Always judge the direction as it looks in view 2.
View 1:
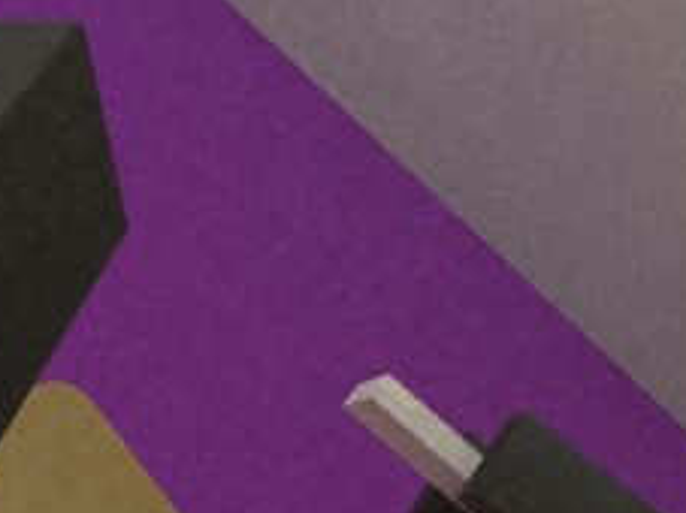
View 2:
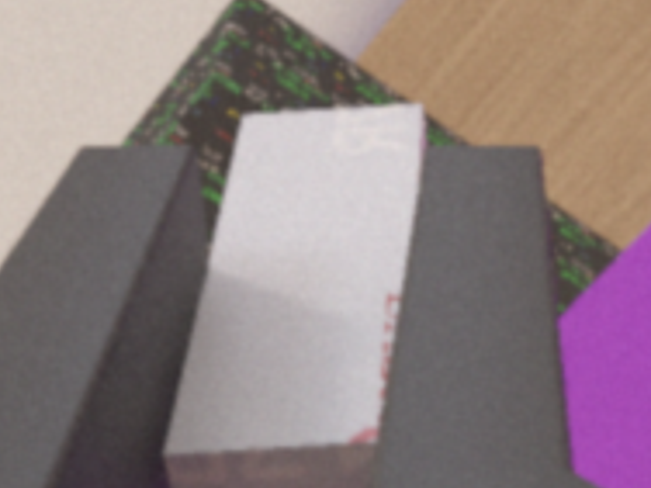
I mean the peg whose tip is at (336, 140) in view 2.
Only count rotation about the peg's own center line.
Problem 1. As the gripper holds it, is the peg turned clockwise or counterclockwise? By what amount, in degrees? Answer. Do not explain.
3° counterclockwise

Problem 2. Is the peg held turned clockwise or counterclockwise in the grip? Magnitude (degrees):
3° counterclockwise
